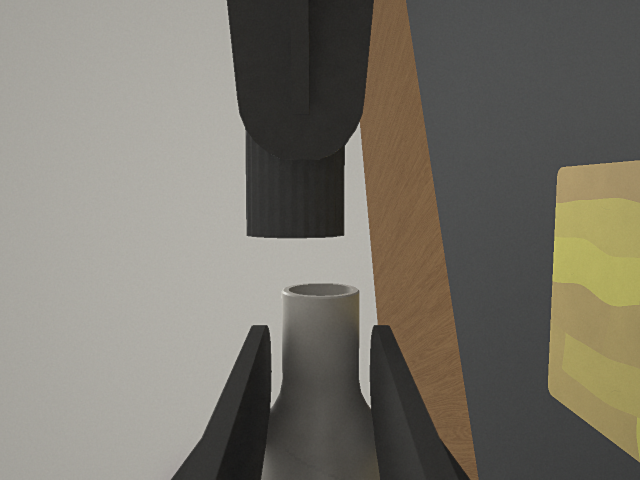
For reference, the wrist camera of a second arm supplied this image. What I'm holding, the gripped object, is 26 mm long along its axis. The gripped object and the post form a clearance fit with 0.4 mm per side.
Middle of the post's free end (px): (320, 289)
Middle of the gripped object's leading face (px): (295, 235)
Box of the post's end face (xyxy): [281, 282, 359, 297]
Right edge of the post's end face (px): (359, 289)
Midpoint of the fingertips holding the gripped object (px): (303, 162)
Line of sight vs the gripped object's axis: 87°
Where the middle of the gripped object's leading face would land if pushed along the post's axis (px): (295, 286)
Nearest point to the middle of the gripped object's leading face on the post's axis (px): (320, 236)
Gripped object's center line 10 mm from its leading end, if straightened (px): (295, 187)
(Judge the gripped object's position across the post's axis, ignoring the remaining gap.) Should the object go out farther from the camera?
No
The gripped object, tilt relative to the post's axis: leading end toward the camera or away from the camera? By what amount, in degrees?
Toward, 1°
